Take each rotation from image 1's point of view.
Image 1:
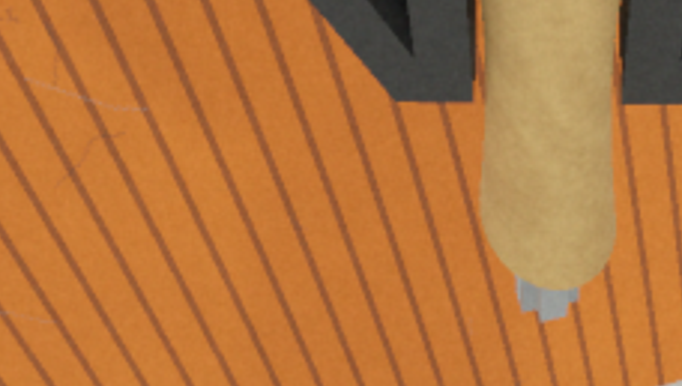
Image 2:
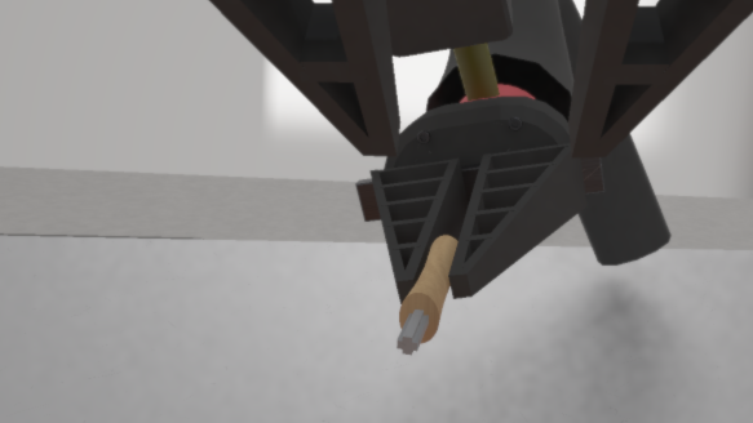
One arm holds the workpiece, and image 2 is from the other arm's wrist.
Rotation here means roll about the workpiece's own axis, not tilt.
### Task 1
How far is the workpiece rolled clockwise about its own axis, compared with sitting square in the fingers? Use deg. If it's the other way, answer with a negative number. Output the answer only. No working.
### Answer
-14

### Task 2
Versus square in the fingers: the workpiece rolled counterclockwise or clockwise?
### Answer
counterclockwise

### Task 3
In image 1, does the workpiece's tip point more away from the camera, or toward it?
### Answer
away
